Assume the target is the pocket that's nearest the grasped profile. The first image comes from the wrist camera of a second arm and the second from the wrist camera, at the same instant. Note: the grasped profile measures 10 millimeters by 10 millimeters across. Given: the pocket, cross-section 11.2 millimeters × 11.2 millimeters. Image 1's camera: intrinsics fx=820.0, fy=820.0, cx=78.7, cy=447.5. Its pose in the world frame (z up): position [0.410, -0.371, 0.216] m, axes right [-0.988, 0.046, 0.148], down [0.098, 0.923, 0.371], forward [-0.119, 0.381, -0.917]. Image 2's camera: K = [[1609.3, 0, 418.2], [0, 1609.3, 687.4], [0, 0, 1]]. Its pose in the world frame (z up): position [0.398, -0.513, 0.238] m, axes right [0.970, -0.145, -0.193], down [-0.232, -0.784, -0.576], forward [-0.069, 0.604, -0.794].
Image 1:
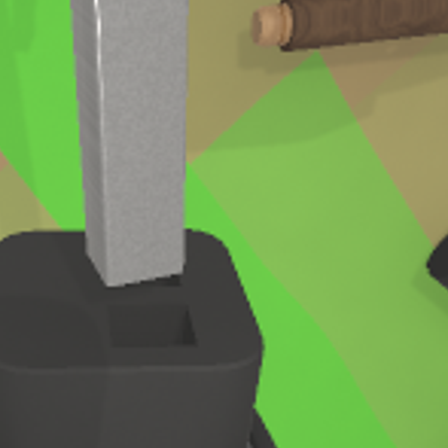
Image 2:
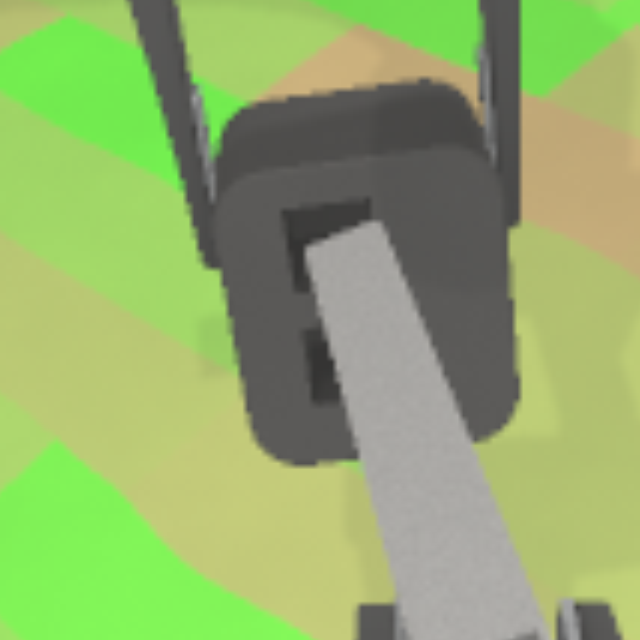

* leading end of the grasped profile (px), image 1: [134, 261]
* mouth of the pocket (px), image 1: [150, 324]
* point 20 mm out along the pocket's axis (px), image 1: [159, 178]
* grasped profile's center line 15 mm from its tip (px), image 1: [131, 143]
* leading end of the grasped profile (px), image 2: [355, 270]
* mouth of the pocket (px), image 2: [331, 247]
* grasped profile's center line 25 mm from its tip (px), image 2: [381, 345]
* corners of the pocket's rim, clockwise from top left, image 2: [281, 210], [369, 198], [380, 282], [295, 294]
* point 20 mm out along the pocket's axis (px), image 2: [338, 308]
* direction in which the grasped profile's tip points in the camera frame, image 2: [-0.14, -0.54, 0.83]
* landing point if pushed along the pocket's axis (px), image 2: [351, 243]
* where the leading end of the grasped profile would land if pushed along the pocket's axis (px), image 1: [131, 325]
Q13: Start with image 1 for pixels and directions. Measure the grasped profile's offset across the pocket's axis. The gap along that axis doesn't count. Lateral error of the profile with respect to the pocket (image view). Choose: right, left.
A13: Left
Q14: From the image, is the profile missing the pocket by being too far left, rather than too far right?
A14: Yes
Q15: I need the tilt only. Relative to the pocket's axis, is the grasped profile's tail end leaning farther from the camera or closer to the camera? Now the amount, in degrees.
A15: 2 degrees closer
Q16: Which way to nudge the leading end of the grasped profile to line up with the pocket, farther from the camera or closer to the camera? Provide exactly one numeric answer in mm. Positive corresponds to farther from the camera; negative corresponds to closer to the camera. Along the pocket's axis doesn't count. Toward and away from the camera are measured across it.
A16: 0
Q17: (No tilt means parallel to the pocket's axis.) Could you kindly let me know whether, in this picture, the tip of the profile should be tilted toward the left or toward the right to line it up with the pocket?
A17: The tip should be tilted toward the left.
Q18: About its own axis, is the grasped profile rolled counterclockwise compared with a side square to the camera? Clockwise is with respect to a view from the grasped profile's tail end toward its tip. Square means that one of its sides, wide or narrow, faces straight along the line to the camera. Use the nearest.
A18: yes
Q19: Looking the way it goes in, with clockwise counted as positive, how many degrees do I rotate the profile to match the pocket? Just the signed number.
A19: +13
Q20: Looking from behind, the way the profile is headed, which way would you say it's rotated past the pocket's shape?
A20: Counterclockwise.
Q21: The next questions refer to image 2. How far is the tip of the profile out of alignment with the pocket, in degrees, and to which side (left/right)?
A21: 4 degrees, left
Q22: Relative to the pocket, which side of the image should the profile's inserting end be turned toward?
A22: Right
